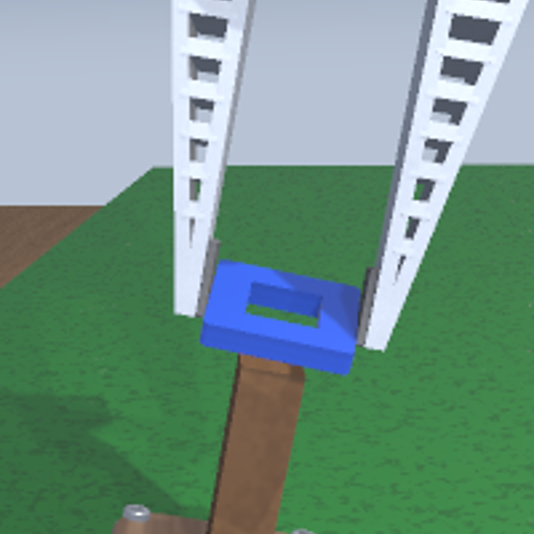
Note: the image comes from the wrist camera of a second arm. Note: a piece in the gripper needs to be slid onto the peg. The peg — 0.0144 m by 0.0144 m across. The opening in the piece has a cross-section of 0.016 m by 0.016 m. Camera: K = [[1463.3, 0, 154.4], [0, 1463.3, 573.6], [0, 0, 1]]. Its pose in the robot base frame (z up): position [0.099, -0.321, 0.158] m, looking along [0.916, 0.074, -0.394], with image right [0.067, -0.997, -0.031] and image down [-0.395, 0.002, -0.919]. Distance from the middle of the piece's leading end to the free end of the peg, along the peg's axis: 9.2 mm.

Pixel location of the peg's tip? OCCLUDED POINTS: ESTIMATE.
x=271, y=363
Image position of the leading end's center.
x=279, y=326
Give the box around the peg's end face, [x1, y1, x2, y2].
[238, 350, 305, 377]
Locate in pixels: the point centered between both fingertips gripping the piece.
x=279, y=329
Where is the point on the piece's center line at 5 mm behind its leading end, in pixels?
x=284, y=306
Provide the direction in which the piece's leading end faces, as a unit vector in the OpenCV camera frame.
[-0.15, 0.78, 0.60]
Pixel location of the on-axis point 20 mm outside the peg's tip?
x=288, y=275
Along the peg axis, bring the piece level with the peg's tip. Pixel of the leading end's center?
x=271, y=367
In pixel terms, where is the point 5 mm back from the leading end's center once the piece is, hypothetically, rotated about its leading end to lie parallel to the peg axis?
x=283, y=304
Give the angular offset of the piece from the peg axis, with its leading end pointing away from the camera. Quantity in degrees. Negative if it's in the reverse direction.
+14.0
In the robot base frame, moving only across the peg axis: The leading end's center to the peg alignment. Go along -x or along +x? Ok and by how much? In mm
Can't tell exactly from this view: somewhere between 2.0 mm -x and 9.0 mm +x. A closer look or another angle would help.
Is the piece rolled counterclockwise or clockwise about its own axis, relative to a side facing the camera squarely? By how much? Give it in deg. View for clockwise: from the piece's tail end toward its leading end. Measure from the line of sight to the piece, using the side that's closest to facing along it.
counterclockwise, 1.2°
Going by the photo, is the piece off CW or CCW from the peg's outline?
It's off 5.7° CW.
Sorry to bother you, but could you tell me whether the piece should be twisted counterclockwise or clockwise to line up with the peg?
Counterclockwise
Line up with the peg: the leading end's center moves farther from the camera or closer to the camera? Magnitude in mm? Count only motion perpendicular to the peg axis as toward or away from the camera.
Unclear from this view: somewhere between 4.0 mm closer and 7.0 mm farther. A closer look or another angle would help.
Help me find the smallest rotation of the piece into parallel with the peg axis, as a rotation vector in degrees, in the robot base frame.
[-1, 14, 3]
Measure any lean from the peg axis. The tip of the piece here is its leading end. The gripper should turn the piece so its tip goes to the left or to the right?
So the tip goes to the right.
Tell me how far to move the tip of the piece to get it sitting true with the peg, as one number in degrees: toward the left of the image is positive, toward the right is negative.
-1.8°
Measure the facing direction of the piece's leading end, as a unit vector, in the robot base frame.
[0.23, 0.20, -0.95]
